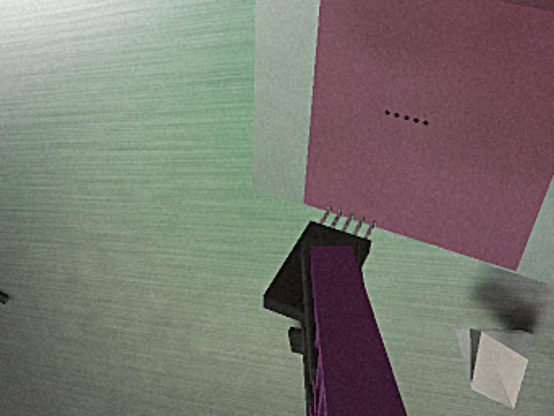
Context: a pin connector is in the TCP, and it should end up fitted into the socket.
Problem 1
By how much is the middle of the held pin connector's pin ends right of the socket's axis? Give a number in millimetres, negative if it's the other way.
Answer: +0.1
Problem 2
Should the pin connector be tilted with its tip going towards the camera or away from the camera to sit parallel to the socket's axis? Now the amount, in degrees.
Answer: 0 degrees
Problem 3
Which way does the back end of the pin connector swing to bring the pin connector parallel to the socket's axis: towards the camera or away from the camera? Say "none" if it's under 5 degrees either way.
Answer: none
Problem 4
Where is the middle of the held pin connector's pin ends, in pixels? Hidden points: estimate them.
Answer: (352, 214)
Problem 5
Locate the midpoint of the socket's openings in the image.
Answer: (406, 118)
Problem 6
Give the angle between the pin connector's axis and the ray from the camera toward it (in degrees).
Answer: 44
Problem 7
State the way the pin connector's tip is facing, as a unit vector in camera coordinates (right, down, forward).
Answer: [0.44, -0.62, 0.65]
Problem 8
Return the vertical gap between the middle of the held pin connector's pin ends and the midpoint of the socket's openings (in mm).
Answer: 40.9
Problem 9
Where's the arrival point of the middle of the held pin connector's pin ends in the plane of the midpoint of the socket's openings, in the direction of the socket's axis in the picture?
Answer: (406, 118)
